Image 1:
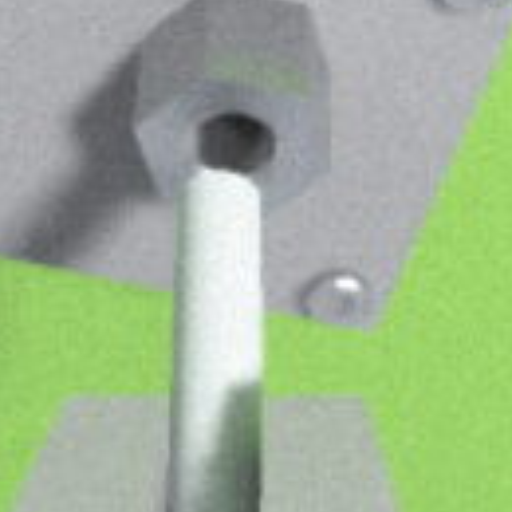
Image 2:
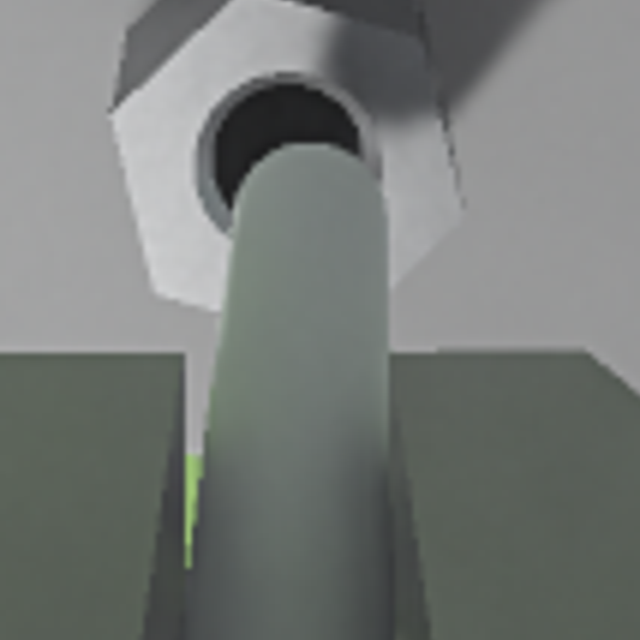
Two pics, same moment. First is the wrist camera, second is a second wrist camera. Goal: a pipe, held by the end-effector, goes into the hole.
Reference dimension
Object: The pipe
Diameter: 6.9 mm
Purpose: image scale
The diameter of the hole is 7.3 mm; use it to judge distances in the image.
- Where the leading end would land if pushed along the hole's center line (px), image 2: (309, 167)
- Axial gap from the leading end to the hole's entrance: 6.3 mm
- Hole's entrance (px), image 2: (288, 166)
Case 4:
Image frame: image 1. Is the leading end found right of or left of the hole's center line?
Left
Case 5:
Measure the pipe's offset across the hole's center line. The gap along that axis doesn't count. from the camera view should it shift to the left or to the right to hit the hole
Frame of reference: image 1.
to the right
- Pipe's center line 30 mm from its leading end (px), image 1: (214, 493)
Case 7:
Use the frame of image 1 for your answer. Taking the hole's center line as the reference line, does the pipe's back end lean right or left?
Right
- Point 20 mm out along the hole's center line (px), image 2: (288, 353)
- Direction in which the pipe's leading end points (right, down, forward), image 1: [-0.03, -0.70, 0.71]
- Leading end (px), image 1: (218, 201)
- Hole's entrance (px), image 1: (233, 151)
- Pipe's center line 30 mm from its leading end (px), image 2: (292, 552)
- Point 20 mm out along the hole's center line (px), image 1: (224, 323)
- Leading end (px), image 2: (310, 219)
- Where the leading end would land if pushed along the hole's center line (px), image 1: (221, 150)
